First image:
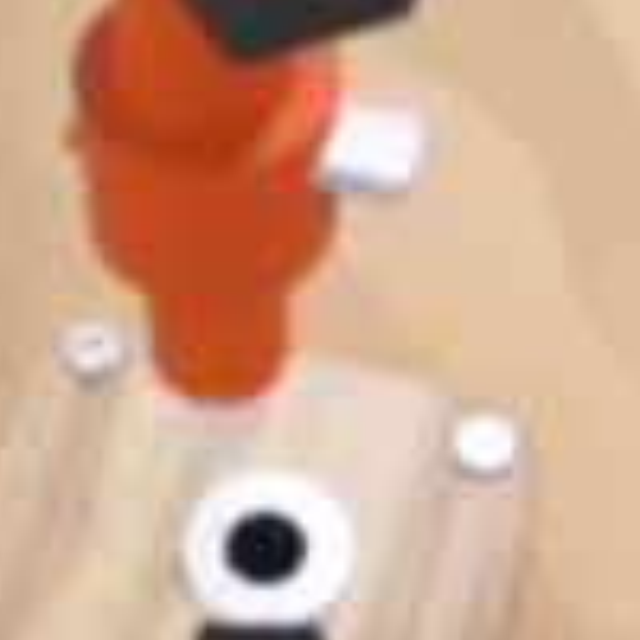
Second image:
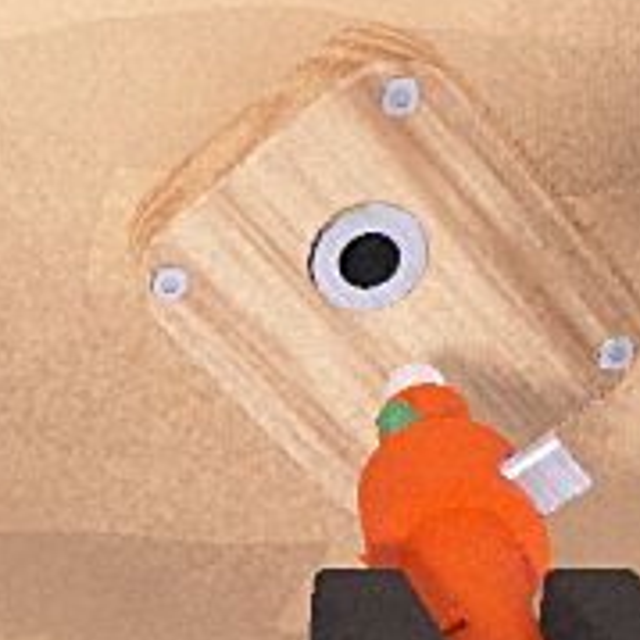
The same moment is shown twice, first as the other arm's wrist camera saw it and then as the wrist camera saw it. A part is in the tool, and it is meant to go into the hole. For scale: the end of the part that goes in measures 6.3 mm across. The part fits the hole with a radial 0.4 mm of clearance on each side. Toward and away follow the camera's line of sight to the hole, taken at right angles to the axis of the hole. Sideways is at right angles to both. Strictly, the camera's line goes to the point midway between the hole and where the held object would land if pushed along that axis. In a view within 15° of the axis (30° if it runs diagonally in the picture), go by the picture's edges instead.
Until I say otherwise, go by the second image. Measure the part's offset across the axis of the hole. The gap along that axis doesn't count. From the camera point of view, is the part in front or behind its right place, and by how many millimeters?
Behind, 3.4 mm
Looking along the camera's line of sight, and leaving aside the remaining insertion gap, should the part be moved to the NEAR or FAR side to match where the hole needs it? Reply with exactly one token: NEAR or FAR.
NEAR
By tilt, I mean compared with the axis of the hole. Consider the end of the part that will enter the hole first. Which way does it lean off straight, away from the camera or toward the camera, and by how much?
Away from the camera, 6.4°
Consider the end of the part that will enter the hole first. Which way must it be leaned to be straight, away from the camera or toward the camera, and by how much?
Toward the camera, 6.4°
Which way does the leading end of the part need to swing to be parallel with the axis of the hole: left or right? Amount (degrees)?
Left, 3.1 deg
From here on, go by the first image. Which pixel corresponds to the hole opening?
[266, 547]
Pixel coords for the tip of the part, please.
[222, 427]
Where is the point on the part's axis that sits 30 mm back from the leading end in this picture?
[210, 144]
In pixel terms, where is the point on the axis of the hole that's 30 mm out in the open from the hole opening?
[254, 361]
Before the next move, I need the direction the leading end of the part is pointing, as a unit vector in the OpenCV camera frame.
[0.01, 0.54, 0.84]
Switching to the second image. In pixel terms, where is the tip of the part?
[414, 388]
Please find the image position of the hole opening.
[369, 260]
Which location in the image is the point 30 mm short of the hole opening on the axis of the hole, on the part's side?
[419, 384]
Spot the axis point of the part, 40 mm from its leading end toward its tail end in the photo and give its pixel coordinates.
[463, 577]
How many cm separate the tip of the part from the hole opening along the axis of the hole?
2.50 cm
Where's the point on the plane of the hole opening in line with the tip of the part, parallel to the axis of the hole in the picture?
[373, 285]
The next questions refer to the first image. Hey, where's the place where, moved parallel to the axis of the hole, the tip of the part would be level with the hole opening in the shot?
[236, 575]
